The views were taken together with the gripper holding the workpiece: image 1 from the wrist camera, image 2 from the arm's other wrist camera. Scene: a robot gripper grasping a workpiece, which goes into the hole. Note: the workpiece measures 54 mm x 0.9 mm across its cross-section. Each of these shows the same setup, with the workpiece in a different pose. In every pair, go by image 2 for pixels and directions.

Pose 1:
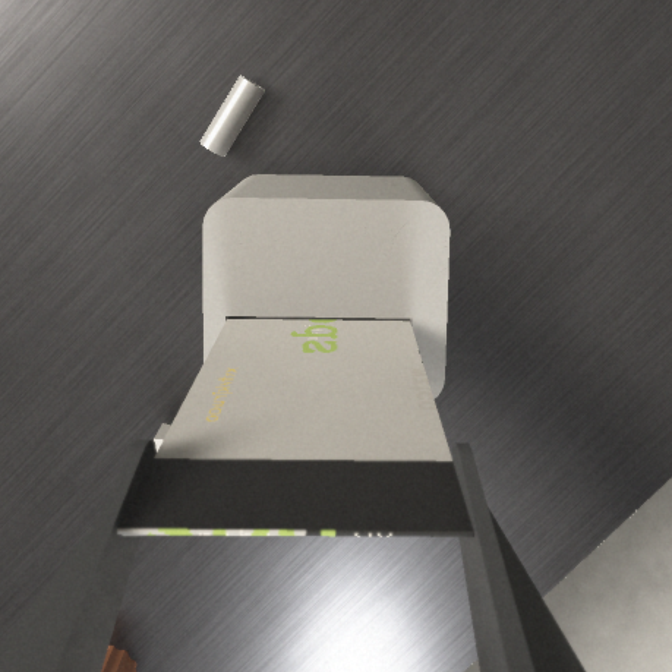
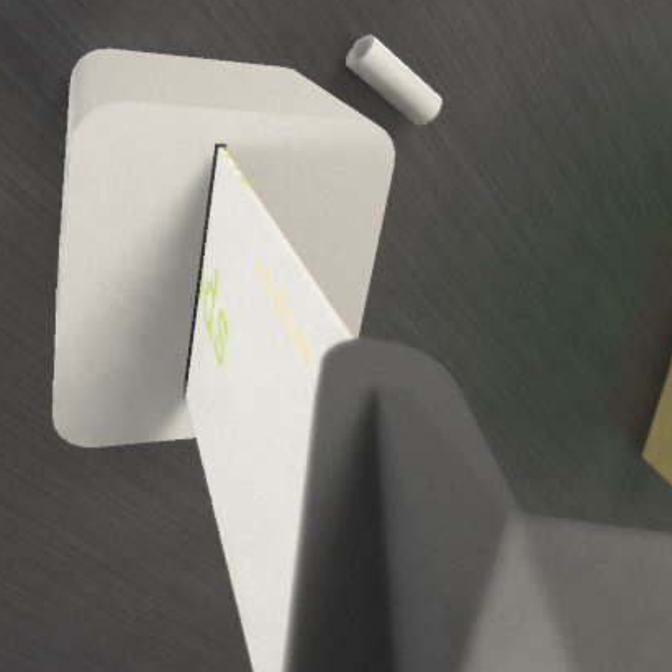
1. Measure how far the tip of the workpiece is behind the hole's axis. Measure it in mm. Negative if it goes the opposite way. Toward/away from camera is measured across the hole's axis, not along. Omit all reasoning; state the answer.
0

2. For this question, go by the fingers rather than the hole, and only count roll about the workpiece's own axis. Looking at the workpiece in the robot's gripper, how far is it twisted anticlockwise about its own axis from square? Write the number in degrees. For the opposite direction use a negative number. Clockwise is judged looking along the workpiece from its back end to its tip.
0

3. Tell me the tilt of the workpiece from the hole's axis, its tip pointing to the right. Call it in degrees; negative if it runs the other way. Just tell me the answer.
0

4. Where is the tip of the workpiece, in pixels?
(203, 278)

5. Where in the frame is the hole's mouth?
(203, 277)

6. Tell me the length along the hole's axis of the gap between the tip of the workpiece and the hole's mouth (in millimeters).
0

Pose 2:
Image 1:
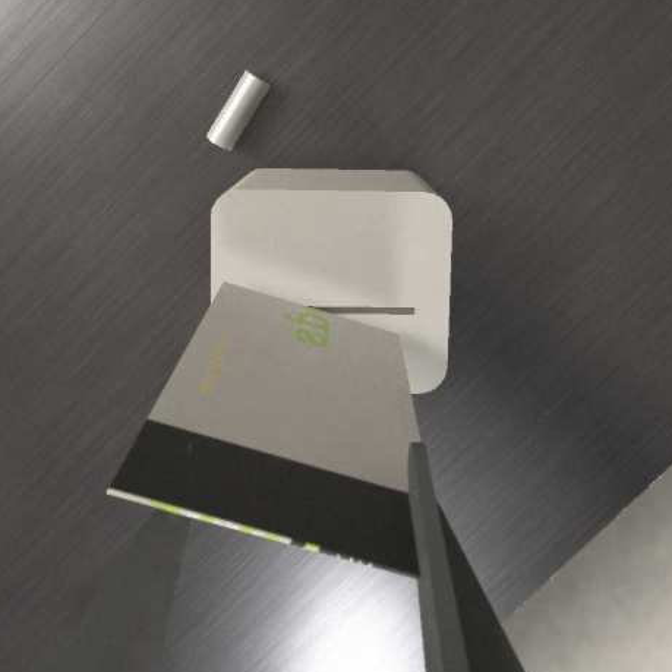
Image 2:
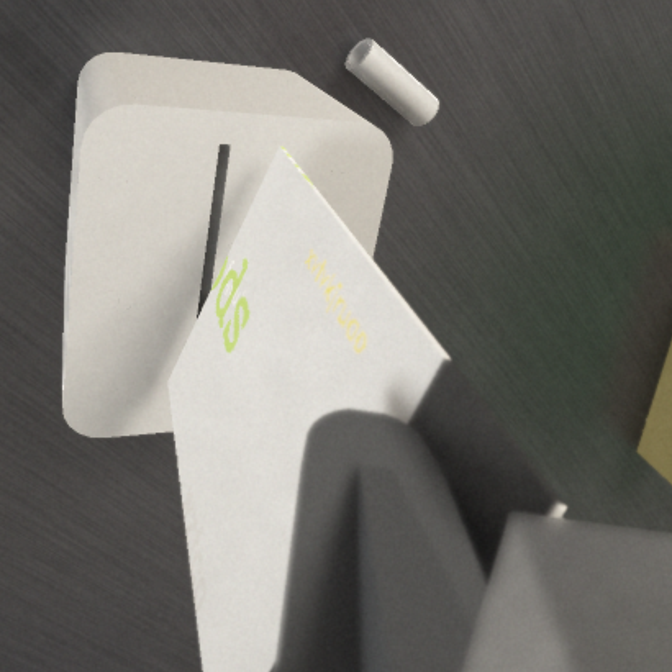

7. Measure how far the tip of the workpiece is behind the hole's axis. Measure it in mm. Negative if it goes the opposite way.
-2

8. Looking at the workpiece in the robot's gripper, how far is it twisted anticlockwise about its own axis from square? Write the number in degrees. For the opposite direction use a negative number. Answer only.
-17

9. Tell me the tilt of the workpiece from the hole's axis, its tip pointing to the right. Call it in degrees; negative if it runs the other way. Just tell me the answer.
3

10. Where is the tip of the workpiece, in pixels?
(223, 267)

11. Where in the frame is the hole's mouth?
(207, 274)

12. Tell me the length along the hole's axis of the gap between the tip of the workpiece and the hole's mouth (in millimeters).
4
